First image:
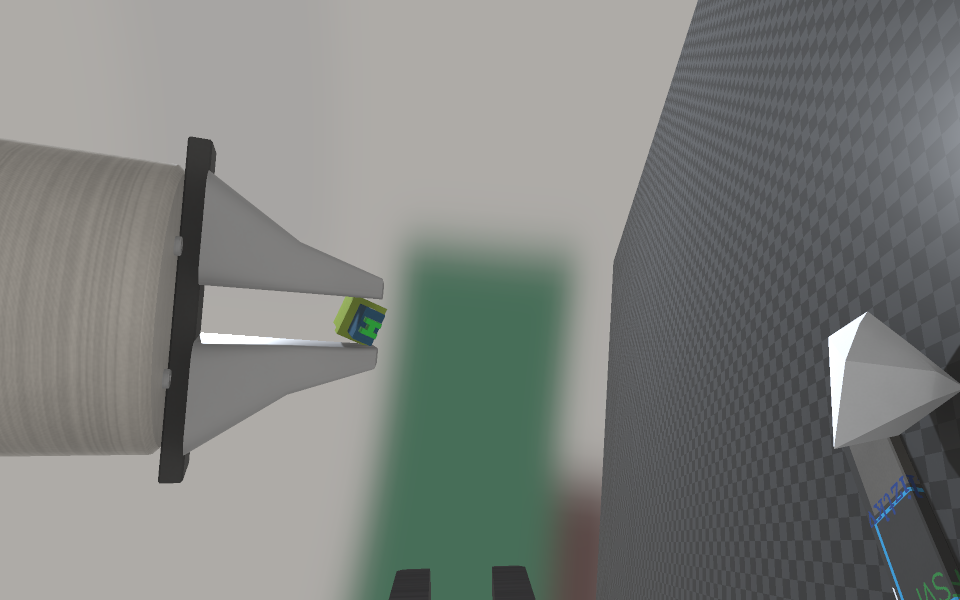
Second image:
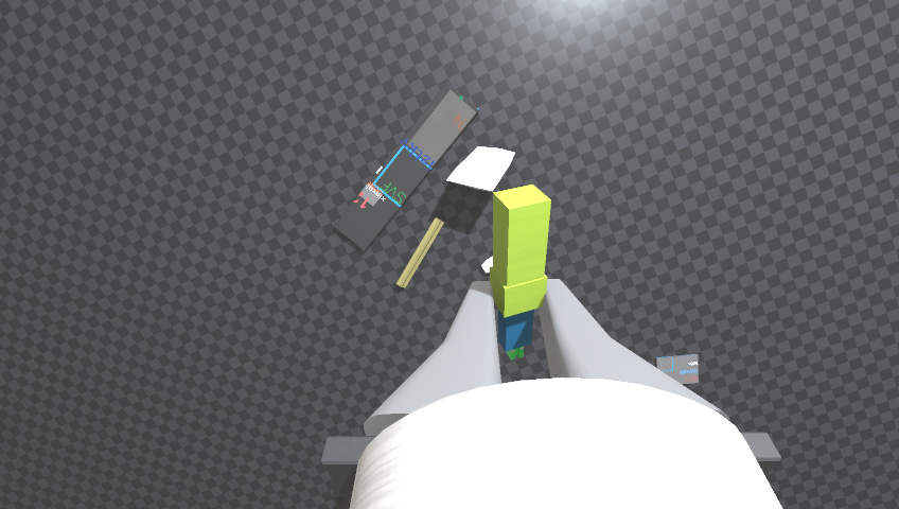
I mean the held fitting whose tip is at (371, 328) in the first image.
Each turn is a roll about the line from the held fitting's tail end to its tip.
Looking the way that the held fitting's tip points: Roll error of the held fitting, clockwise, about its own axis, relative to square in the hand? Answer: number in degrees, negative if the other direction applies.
-20
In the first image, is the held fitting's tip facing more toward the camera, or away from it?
toward
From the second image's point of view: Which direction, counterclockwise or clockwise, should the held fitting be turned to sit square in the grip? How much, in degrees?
clockwise, 20°
